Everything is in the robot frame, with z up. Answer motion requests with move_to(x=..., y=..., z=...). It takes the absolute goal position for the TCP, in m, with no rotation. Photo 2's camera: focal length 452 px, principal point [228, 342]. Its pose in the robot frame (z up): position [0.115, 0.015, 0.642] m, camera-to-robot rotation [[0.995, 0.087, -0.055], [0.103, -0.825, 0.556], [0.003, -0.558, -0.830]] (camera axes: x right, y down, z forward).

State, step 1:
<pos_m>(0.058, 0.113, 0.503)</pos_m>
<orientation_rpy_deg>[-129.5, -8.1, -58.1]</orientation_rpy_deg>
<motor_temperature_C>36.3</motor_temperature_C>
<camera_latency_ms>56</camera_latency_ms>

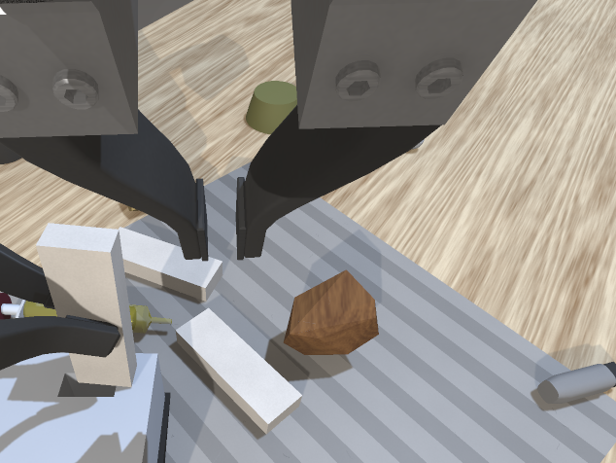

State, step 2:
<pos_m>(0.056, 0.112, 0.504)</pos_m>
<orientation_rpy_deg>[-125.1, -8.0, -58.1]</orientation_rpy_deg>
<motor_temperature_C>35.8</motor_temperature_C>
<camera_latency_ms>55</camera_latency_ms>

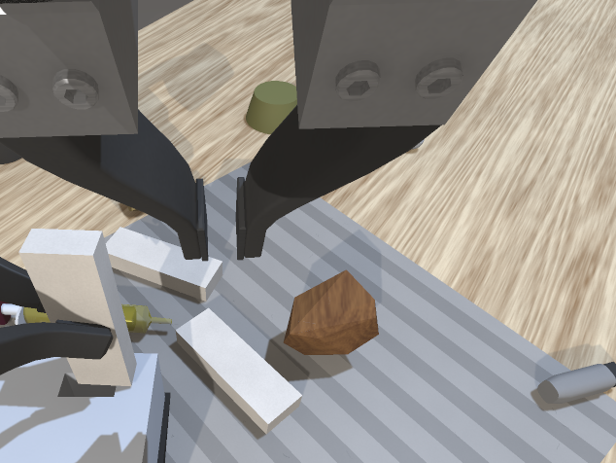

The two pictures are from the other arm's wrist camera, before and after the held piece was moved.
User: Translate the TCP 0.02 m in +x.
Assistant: move_to(x=0.076, y=0.112, z=0.504)
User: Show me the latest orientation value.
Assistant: [-125.1, -8.0, -58.1]
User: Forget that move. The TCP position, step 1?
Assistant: (0.058, 0.113, 0.503)
